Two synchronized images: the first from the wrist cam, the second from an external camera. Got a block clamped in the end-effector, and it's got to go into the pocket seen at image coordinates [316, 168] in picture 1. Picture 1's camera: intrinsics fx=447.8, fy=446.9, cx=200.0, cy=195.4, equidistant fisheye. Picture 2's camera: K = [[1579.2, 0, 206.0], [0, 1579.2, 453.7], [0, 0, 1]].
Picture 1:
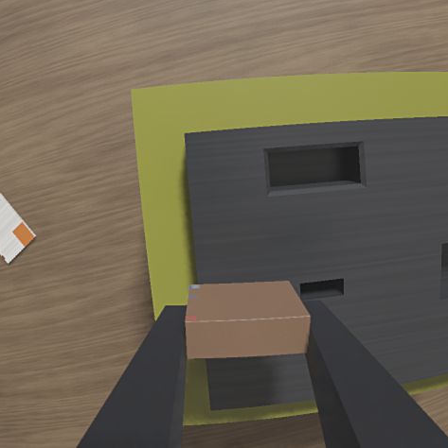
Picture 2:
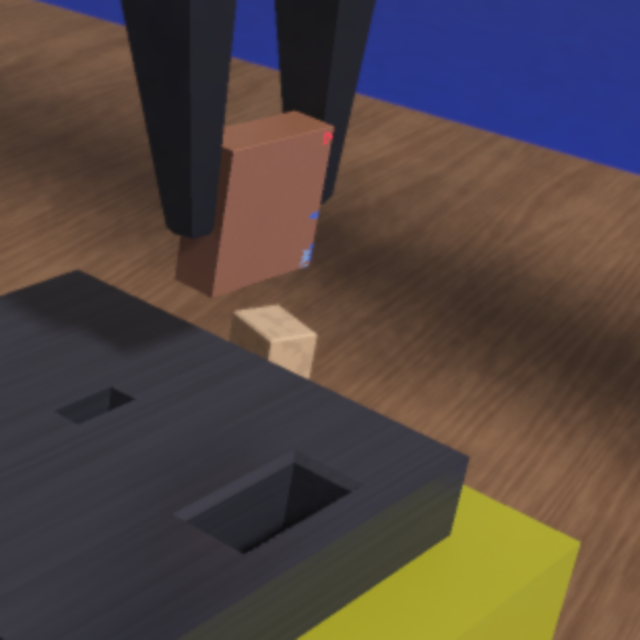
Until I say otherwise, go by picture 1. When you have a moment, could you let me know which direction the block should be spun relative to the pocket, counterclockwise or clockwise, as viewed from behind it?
Counterclockwise
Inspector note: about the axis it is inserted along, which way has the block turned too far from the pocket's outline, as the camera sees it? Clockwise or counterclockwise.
clockwise
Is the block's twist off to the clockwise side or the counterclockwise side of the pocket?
clockwise
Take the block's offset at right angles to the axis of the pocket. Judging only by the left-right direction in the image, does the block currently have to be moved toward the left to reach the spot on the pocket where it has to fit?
No
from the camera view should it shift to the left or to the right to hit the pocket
to the right
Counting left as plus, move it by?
-21 mm
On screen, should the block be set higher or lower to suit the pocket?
higher
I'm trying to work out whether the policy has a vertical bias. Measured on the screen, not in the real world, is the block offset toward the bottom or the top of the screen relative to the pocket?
Bottom
